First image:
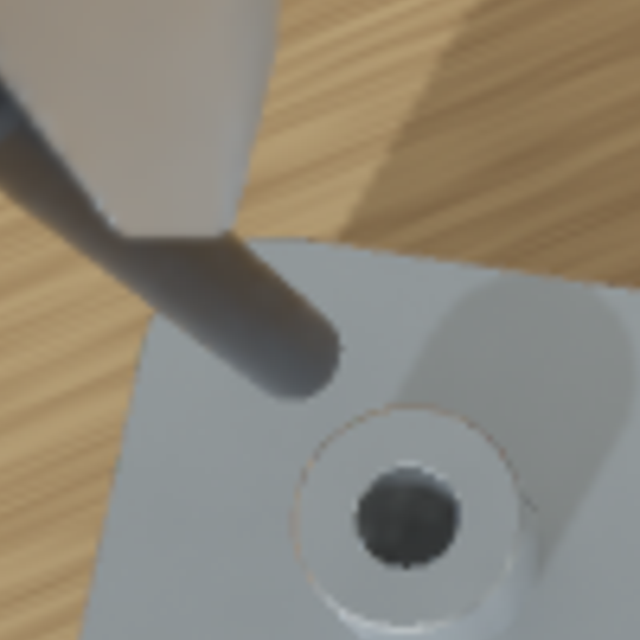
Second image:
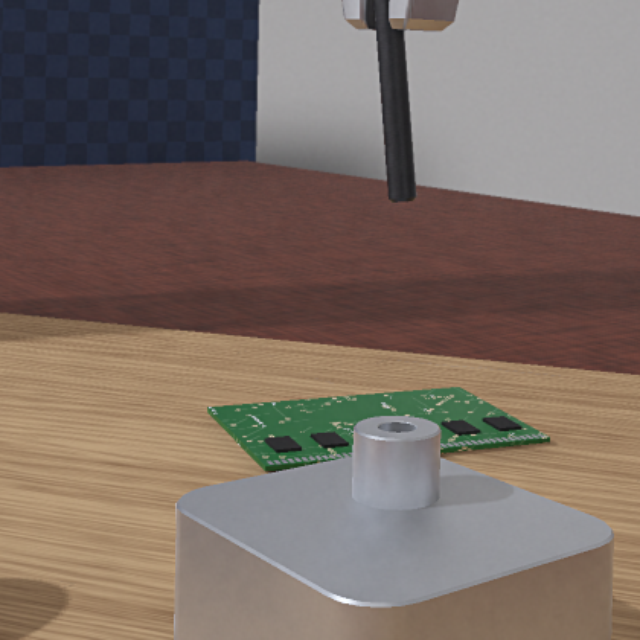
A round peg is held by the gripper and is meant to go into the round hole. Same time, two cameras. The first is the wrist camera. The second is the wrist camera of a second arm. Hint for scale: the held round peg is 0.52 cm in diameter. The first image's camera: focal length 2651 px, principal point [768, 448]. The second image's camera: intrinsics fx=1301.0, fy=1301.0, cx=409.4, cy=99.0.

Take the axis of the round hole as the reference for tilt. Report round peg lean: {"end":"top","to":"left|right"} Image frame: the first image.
{"end":"top","to":"left"}
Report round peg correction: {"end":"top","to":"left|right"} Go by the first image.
{"end":"top","to":"right"}
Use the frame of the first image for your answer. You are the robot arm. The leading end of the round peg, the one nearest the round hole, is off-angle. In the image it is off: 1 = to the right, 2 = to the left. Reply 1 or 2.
1
